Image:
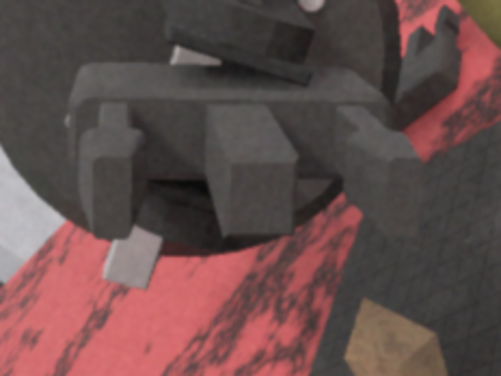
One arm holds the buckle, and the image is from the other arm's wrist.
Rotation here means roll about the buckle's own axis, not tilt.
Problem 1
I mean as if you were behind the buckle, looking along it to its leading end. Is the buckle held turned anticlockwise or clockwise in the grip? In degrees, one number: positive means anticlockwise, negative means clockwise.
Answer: -17

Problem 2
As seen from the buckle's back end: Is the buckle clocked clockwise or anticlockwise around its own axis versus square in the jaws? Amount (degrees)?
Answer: 17° clockwise
